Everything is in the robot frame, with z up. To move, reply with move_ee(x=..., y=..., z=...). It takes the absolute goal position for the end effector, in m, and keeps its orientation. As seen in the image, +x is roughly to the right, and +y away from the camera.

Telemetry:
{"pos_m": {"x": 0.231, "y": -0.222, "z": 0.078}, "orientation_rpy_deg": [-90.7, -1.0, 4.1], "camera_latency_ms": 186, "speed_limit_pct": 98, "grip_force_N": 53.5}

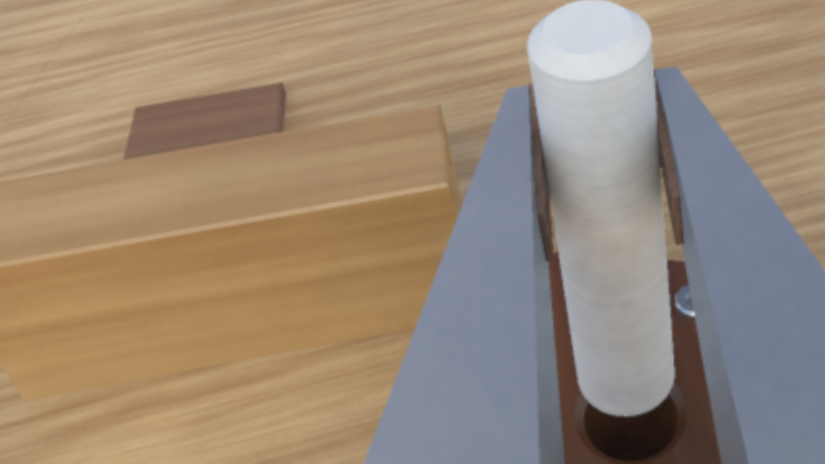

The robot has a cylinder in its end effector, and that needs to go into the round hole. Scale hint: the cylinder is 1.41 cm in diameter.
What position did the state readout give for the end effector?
{"x": 0.231, "y": -0.222, "z": 0.078}
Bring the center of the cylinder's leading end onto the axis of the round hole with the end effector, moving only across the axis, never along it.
move_ee(x=0.231, y=-0.222, z=0.078)
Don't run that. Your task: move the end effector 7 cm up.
move_ee(x=0.231, y=-0.222, z=0.148)
